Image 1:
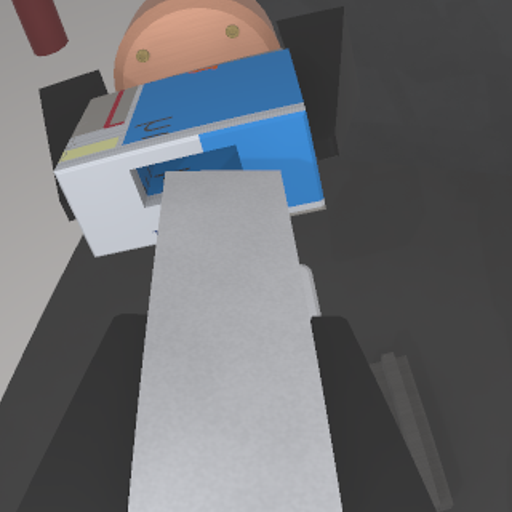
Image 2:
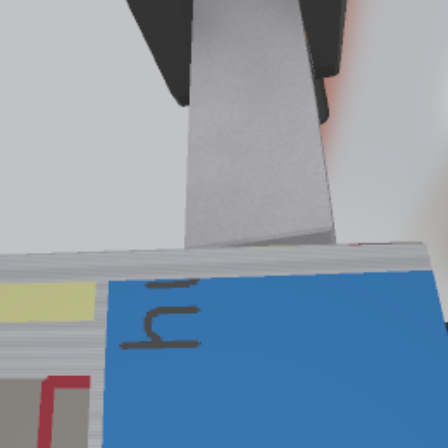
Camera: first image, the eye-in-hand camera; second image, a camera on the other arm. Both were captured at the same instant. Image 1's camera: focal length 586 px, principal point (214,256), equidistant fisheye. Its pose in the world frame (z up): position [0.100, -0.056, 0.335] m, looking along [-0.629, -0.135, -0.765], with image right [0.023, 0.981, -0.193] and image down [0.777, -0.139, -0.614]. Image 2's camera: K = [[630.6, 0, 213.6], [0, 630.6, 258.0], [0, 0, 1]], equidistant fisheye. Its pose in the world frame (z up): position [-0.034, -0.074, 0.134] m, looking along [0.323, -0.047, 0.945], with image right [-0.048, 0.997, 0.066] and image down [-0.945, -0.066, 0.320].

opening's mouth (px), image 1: (188,177)
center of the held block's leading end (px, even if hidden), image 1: (222,188)
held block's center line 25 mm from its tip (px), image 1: (225,254)
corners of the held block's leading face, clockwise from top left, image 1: (168,172), (277,171), (275,205), (170,206)
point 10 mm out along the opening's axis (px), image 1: (185,198)
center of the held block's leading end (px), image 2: (263,255)
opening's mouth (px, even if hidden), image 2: (214,304)
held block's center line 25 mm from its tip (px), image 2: (257,150)
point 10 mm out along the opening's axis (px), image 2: (211,254)
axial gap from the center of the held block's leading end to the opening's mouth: 10 mm
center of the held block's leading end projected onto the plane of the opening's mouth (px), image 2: (267,302)
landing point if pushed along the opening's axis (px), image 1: (223,168)
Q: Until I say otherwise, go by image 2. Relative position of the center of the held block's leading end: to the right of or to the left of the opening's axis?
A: right
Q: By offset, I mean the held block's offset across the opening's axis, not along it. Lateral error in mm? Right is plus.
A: 9 mm
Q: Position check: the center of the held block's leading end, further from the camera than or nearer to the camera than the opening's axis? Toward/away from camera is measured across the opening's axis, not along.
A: further
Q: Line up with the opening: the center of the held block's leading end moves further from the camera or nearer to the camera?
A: nearer
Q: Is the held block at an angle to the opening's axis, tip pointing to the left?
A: yes
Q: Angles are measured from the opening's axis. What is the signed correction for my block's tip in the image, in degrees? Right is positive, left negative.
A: 2.1°
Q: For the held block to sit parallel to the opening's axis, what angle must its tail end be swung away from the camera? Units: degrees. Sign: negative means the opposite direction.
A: -0.3
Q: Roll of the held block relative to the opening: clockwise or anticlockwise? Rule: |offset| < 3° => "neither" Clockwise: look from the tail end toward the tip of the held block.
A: clockwise
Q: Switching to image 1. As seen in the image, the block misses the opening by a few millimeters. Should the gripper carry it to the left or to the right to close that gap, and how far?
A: To the left, 9 mm
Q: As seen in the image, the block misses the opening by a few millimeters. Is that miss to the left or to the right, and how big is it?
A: To the right, 9 mm
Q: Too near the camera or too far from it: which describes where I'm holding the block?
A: Too near the camera.
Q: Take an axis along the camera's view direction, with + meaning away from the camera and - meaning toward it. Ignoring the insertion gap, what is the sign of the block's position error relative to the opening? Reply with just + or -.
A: -
